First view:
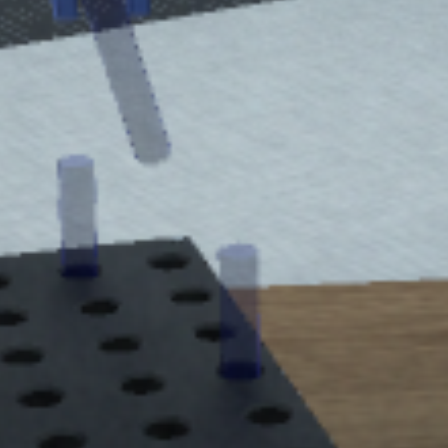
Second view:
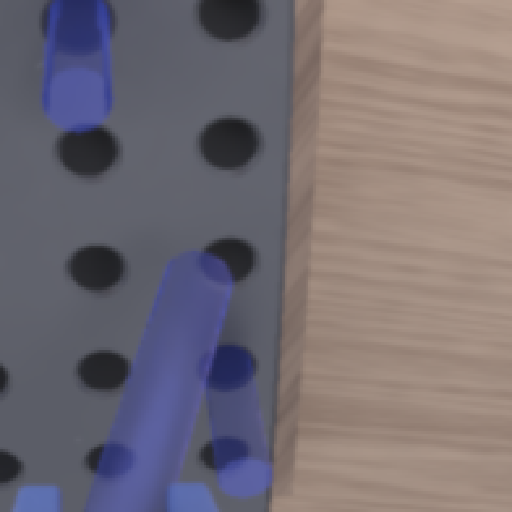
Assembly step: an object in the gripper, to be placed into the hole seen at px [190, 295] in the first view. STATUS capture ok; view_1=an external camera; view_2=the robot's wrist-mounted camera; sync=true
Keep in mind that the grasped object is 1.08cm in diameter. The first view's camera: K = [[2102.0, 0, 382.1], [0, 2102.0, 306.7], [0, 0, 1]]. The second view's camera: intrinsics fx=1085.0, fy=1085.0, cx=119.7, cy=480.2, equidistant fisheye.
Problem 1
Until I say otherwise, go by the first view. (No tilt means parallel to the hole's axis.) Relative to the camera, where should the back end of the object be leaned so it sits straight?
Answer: Away from the camera

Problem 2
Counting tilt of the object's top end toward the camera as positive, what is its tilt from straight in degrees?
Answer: 14°

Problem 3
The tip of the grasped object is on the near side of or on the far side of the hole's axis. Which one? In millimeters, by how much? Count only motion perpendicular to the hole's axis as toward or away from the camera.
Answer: 2.0 mm to the near side

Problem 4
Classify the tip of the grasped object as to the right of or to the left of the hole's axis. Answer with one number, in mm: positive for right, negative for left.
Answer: -9.6

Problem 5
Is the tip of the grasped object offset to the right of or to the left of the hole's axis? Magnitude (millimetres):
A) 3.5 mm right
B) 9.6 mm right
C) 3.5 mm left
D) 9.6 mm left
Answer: D

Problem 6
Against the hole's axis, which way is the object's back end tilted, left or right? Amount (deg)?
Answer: 14° left

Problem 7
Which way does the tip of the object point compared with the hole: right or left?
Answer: Right
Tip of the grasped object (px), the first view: (154, 154)
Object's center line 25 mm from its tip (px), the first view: (129, 82)
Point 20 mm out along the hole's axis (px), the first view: (189, 232)
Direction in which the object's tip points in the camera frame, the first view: [0.20, 0.76, 0.62]
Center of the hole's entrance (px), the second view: (229, 147)
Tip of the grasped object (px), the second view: (200, 274)
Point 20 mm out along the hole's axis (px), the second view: (242, 197)
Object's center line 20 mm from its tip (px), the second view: (171, 366)
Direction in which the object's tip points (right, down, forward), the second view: [0.26, -0.80, 0.55]
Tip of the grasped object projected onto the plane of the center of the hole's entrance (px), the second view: (179, 147)
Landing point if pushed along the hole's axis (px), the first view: (158, 298)

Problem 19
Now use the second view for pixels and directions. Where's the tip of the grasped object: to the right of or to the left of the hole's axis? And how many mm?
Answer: 9.6 mm left

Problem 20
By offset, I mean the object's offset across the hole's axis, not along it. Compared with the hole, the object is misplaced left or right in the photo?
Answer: Left
